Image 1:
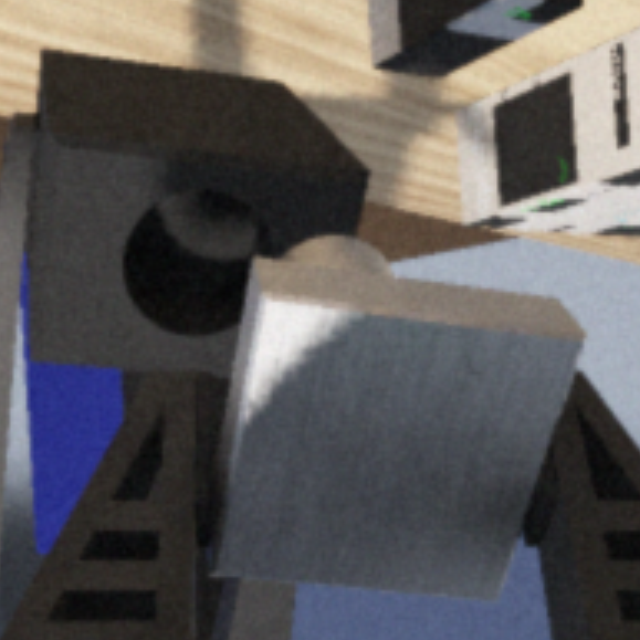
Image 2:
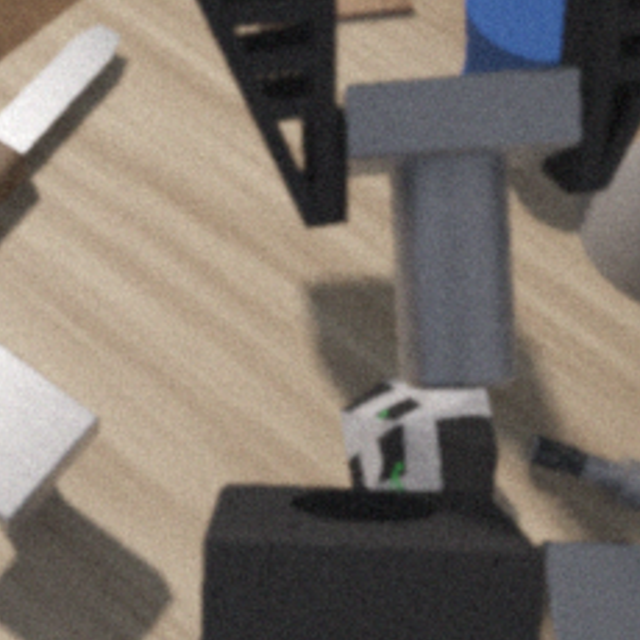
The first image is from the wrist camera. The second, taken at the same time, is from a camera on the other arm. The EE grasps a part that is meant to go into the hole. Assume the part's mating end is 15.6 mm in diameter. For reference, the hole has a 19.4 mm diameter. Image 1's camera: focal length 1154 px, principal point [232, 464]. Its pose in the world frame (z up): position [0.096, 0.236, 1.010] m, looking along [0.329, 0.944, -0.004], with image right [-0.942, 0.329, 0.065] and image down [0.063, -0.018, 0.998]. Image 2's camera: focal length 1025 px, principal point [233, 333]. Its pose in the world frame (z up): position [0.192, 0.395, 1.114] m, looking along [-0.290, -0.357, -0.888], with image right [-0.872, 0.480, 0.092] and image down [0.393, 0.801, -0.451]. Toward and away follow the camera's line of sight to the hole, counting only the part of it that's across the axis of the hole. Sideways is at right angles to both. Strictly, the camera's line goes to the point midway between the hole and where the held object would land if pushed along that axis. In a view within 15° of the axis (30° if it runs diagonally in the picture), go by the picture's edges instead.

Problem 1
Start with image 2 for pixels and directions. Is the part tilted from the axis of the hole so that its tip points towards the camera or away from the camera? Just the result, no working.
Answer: Away
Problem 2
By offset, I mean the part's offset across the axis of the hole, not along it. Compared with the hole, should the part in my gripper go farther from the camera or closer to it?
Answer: It should go closer to the camera.
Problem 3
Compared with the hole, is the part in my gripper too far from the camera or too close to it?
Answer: It's too far from the camera.
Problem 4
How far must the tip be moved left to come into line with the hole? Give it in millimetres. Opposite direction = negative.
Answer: 12
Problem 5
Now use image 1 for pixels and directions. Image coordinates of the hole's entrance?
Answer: [199, 265]
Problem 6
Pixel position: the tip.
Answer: [328, 297]
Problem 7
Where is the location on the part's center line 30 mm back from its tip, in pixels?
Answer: [373, 416]
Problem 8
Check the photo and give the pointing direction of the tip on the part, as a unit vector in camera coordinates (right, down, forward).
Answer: [-0.07, -0.49, 0.87]
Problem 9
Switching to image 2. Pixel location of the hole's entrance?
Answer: [362, 506]
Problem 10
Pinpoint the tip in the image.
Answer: [458, 384]
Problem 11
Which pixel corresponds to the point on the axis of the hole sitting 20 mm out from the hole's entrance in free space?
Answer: [368, 355]
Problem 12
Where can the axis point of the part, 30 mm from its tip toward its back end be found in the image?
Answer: [446, 159]
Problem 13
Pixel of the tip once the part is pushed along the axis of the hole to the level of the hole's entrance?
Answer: [453, 504]
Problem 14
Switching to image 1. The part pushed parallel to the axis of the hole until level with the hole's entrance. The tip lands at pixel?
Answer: [299, 251]
